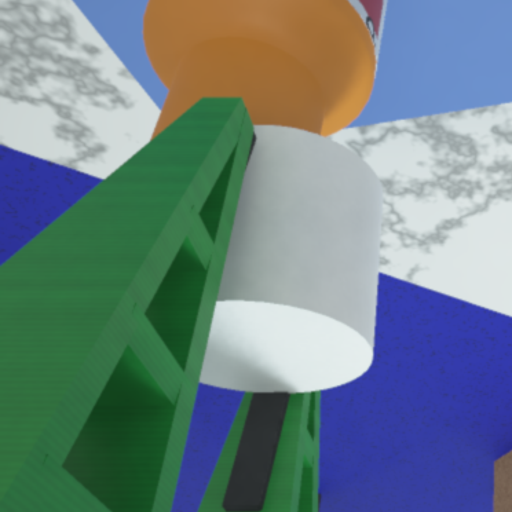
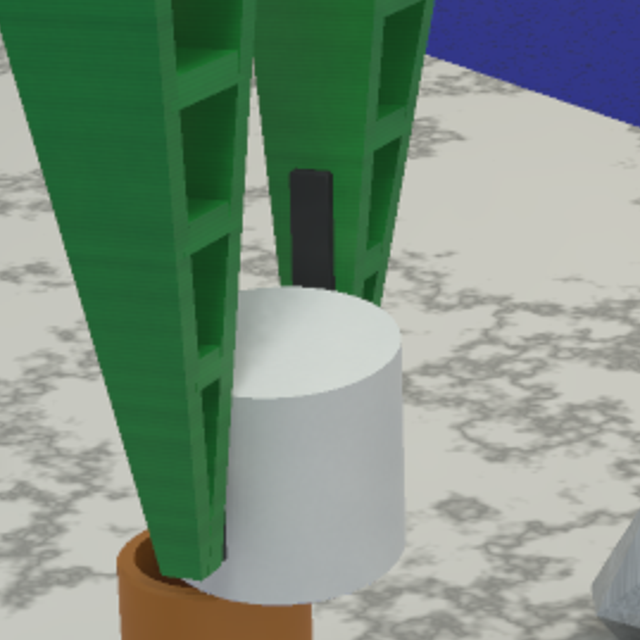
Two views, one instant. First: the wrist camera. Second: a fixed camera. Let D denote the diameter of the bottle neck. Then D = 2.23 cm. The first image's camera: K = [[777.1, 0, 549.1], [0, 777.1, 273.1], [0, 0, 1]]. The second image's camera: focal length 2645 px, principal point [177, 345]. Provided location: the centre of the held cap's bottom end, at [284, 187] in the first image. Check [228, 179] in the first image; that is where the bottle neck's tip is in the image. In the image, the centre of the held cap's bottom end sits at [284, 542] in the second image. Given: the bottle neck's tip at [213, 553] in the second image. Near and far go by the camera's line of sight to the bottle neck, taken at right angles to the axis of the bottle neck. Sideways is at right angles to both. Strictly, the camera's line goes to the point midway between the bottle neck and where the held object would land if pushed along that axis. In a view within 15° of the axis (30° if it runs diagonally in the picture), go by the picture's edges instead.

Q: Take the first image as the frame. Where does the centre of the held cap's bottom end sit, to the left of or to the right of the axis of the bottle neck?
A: right
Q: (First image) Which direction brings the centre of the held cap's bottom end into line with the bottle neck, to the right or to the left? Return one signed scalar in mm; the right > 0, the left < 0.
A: -7.6
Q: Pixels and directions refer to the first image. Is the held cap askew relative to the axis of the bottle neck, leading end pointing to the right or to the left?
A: left
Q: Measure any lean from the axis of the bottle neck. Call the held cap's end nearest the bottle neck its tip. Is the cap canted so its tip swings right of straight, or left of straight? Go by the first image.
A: Left
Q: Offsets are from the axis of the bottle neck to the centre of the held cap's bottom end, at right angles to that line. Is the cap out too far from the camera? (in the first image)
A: No
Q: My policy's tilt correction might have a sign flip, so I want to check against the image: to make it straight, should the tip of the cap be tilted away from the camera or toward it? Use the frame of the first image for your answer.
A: The tip should be tilted away from the camera.
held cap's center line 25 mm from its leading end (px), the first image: [261, 348]
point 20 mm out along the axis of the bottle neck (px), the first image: [195, 294]
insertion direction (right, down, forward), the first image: [-0.02, -0.82, 0.58]
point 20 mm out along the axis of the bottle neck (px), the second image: [205, 392]
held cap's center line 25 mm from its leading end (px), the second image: [275, 344]
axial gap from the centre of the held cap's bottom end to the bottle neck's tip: 2.5 mm
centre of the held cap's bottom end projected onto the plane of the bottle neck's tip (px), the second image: [285, 562]
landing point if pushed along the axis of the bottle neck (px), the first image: [287, 174]
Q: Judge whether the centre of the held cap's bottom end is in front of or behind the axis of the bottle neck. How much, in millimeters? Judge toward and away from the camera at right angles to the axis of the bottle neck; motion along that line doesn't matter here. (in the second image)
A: in front, 3.1 mm
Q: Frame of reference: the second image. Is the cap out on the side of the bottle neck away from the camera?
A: No
